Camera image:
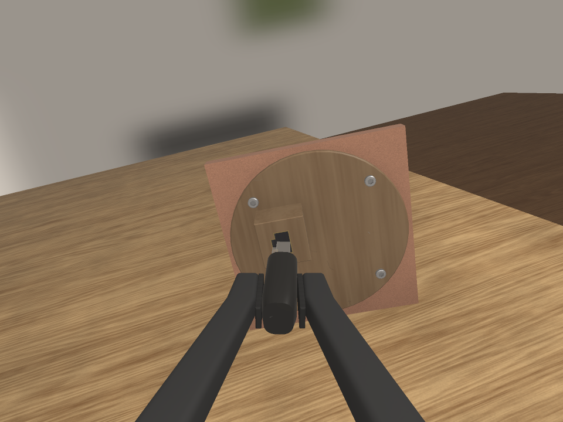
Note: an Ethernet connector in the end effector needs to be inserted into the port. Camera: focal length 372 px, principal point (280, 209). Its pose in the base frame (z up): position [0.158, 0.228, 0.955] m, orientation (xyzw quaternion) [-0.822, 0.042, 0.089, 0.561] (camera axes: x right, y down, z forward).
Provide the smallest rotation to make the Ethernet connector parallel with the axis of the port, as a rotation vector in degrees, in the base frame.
[-2, 0, 3]
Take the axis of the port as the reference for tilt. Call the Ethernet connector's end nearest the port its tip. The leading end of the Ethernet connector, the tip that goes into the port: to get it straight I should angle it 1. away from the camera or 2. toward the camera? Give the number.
1
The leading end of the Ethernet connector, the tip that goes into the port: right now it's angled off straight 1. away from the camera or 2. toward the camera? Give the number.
2
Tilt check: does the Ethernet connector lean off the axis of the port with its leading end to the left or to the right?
Right
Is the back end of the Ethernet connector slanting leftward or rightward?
It slants leftward.
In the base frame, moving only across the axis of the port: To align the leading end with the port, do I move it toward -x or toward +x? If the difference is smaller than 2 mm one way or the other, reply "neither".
neither
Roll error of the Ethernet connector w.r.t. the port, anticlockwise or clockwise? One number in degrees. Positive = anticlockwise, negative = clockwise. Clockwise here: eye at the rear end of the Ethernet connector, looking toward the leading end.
-11.1
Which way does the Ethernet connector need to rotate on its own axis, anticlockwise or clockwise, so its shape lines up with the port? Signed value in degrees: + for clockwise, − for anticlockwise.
-11.1
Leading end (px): (283, 251)
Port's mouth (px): (283, 242)
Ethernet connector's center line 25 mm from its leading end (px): (281, 280)
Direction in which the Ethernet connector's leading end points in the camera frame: [0.05, -0.39, 0.92]
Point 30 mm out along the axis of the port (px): (283, 272)
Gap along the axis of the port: 10.2 mm
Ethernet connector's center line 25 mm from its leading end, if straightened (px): (284, 278)
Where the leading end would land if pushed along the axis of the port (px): (283, 242)
